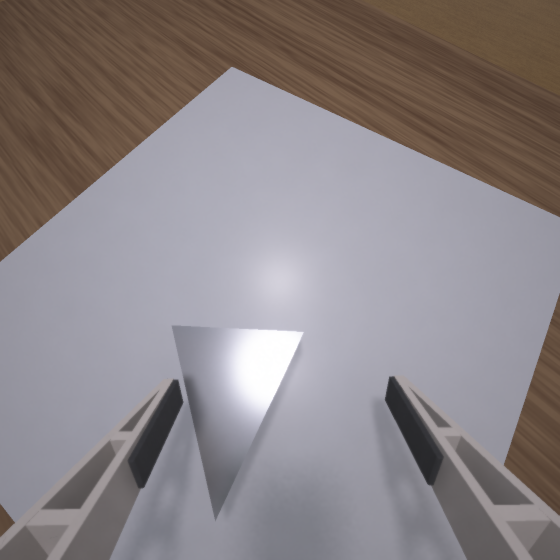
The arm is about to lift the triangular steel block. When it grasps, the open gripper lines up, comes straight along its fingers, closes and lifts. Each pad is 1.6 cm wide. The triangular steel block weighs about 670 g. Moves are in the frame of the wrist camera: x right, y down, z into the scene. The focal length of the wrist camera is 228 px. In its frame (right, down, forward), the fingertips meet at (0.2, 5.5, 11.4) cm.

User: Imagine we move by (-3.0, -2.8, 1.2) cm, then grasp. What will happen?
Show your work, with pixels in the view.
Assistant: Open fingertips: (136, 329) and (322, 326)
Their height above the table: 2.9 cm
Way in: clear.
The fingers overlap it by 0.3 cm from their tips.
They meet a corner or a slope.
That's too steep for friction to hold.
Answer: It slips out of the fingers as they lift.
